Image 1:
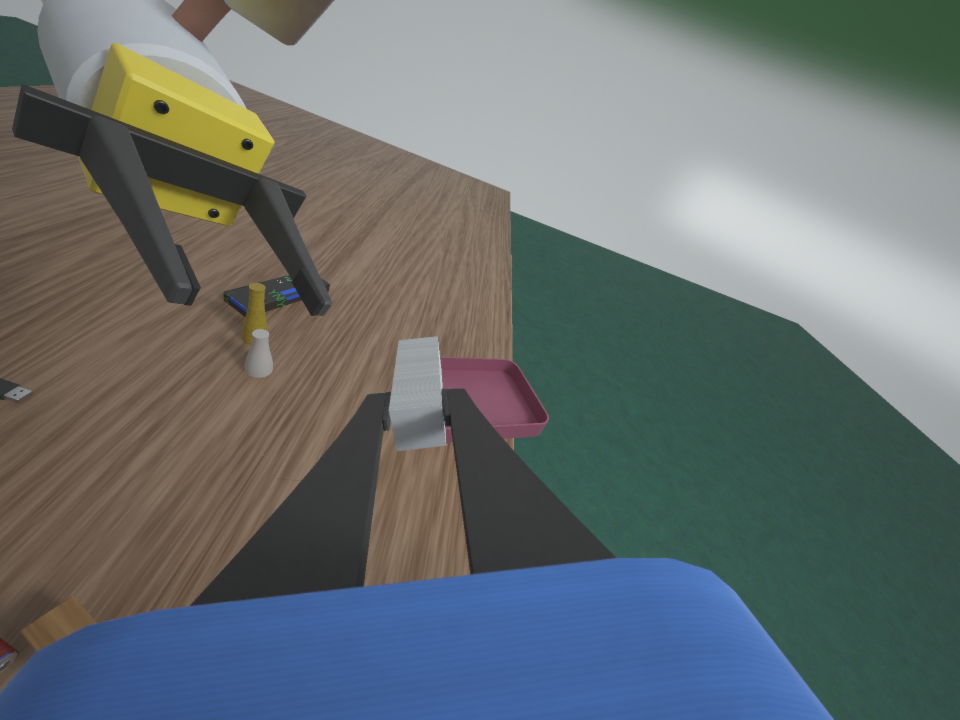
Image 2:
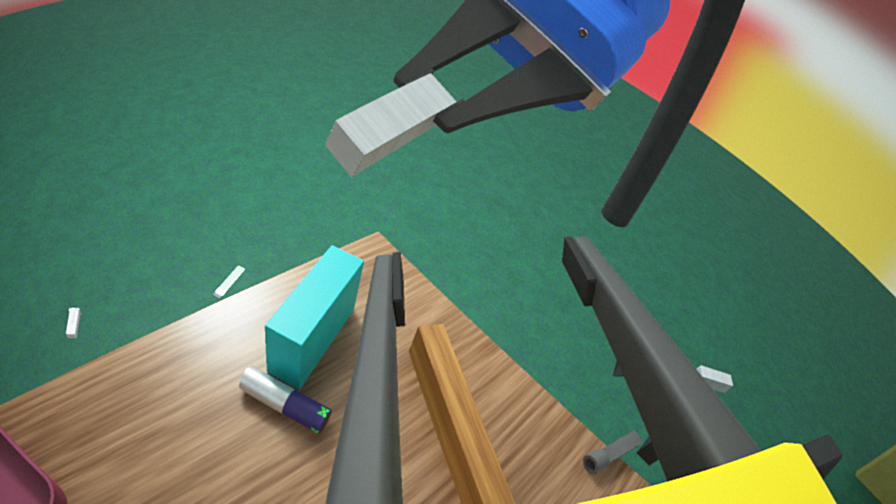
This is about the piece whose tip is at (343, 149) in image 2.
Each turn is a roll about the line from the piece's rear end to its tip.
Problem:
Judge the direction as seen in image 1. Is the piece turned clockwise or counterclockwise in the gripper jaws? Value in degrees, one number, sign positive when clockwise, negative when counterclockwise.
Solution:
-4
